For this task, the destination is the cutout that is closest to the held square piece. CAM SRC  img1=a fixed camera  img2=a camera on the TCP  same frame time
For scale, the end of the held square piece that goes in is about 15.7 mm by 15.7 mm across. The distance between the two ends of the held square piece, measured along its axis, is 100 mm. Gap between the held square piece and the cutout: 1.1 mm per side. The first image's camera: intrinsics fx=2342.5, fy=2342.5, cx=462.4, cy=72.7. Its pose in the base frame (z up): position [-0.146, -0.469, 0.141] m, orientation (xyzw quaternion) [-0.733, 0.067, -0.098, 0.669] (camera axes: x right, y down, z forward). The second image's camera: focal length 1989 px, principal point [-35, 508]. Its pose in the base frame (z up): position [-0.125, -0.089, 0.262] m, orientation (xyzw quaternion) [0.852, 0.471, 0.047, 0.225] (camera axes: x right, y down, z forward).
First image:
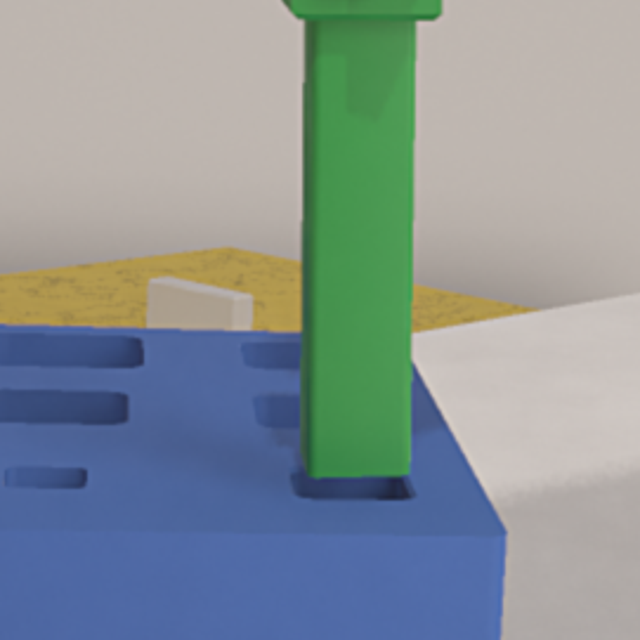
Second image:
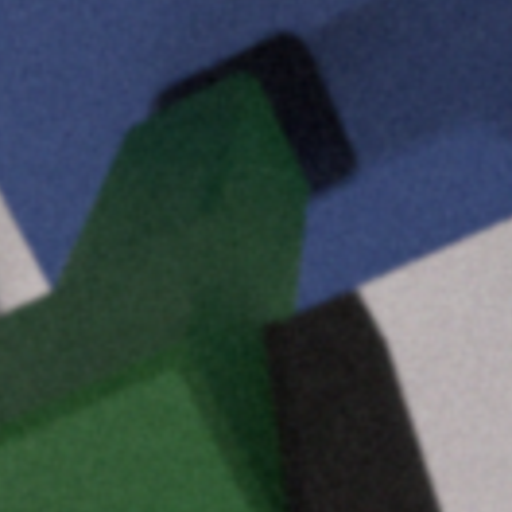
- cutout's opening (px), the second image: [255, 135]
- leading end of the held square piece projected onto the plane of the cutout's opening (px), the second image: [216, 153]
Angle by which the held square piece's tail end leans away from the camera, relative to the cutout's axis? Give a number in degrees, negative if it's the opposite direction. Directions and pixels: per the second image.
-1.3
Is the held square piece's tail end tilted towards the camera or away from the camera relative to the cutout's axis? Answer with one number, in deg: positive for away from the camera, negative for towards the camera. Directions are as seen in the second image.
-1.3
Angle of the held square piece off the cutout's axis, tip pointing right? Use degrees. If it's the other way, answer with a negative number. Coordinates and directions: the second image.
3.0
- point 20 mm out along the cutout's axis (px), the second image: [254, 188]
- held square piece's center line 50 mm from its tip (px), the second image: [174, 314]
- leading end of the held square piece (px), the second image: [216, 165]
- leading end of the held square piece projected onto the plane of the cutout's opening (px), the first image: [352, 490]
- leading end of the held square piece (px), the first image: [354, 461]
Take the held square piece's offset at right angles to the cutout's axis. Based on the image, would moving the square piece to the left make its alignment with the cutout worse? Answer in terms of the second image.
Yes
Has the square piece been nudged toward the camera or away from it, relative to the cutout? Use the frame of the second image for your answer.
Away from it
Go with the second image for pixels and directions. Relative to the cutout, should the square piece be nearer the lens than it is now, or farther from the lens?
Nearer
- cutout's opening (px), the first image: [350, 482]
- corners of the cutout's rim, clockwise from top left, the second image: [145, 99], [296, 24], [365, 172], [216, 241]
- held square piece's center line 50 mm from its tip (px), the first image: [357, 139]
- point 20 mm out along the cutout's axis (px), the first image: [356, 356]
